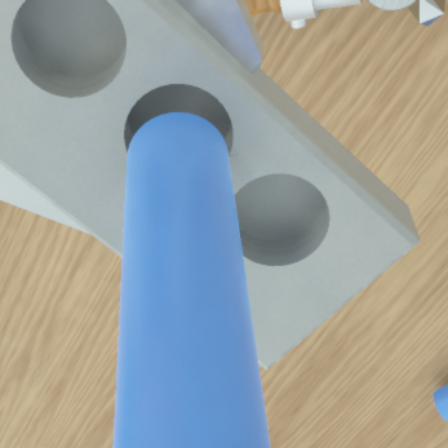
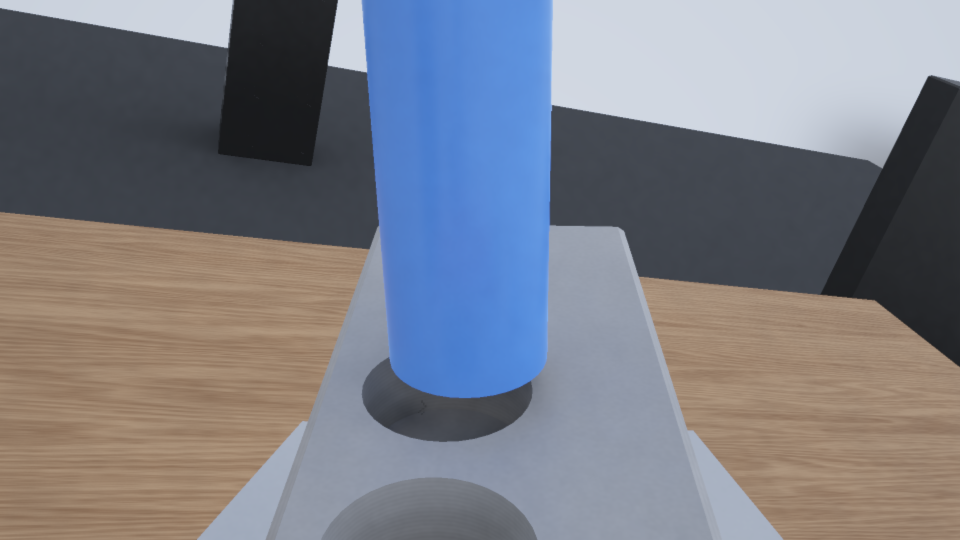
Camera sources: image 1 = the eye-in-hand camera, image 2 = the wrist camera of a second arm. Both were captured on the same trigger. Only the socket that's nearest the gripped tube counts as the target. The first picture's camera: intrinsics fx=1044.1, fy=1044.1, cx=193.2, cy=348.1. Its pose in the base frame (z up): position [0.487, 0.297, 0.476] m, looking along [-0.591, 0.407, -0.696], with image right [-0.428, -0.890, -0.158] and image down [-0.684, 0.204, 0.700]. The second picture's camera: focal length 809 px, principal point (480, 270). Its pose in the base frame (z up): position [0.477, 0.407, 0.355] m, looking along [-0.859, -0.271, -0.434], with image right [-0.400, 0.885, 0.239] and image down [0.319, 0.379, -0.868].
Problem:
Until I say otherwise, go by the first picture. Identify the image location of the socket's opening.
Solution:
(178, 136)
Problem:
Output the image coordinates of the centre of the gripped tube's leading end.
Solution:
(177, 160)
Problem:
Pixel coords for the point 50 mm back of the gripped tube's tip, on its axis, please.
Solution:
(183, 284)
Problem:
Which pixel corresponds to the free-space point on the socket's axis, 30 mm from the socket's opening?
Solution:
(175, 201)
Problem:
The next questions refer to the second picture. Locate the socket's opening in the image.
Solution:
(447, 387)
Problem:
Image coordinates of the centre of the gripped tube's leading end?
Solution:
(468, 353)
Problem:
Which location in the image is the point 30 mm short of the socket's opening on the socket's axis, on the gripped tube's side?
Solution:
(444, 178)
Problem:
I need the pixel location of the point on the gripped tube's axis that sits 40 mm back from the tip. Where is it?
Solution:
(459, 52)
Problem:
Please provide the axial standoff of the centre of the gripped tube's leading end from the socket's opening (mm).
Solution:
4.0 mm
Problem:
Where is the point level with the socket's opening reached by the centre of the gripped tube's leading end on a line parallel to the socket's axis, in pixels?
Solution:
(468, 378)
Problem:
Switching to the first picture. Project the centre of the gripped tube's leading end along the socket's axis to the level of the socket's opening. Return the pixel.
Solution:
(178, 152)
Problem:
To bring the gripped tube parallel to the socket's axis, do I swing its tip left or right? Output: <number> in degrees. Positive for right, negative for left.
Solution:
2.2
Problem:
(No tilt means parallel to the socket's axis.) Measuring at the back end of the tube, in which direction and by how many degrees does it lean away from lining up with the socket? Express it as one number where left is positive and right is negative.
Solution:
-2.2°
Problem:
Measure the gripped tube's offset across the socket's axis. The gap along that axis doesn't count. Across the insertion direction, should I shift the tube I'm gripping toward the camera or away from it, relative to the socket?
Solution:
I should shift it toward the camera.
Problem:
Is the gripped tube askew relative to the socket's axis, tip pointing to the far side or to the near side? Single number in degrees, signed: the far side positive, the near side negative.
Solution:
0.3
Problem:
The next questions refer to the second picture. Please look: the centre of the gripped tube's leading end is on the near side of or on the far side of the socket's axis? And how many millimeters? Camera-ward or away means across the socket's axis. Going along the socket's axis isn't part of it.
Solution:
Far side, 2.2 mm
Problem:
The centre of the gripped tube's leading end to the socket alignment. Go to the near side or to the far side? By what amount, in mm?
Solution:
Near side, 2.2 mm
